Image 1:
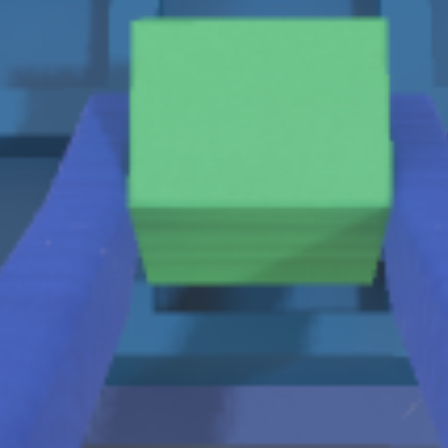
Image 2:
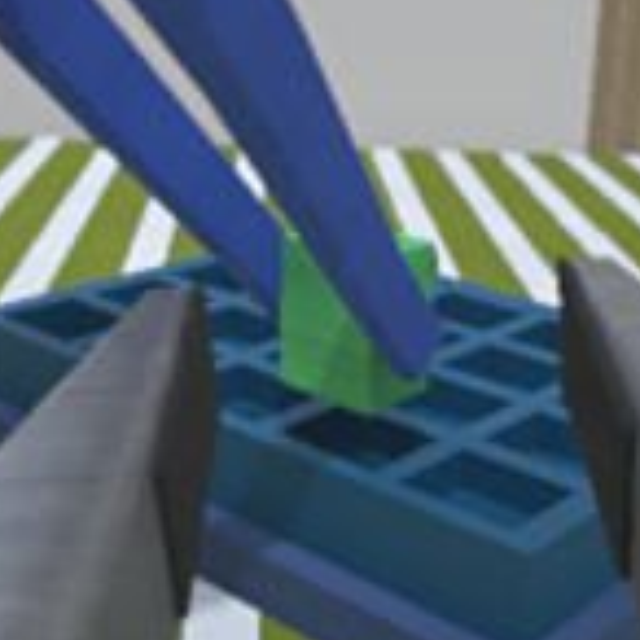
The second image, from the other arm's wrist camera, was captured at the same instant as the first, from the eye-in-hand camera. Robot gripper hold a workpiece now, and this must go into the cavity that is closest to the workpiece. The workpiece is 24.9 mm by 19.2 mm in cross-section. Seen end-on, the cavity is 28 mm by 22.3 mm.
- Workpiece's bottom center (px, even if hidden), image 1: [260, 202]
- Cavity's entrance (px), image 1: [270, 221]
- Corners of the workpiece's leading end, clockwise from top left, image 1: [155, 126], [364, 126], [368, 281], [152, 281]
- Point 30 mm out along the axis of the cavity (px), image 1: [272, 145]
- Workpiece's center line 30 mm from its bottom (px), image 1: [259, 118]
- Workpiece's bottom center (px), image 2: [353, 386]
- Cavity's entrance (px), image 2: [358, 435]
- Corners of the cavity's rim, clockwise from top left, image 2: [274, 430], [344, 402], [441, 439], [373, 472]
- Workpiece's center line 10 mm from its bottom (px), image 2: [355, 342]
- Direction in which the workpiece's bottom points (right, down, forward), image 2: [-0.05, 0.97, 0.26]
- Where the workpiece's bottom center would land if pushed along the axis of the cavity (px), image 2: [351, 434]
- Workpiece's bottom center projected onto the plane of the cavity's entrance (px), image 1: [260, 227]

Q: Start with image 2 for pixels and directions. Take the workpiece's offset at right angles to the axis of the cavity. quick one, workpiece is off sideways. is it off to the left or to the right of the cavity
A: to the left

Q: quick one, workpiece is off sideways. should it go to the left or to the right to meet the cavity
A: to the right

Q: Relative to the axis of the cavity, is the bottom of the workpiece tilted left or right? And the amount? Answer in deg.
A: 0°
